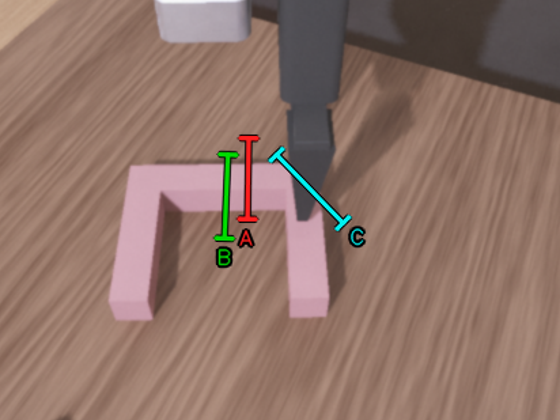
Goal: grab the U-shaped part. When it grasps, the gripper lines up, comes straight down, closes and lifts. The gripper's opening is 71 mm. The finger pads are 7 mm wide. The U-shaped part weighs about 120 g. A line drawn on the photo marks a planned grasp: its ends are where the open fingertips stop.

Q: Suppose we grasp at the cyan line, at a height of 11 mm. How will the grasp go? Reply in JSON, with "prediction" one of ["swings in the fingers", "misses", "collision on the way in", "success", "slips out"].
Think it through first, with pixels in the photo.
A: Open fingertips: [276, 154] and [343, 222]
Way in: clear.
The fingers overlap it by 10 mm from their tips.
They meet a corner or a slope.
That's too steep for friction to hold.
Answer: {"prediction": "slips out"}
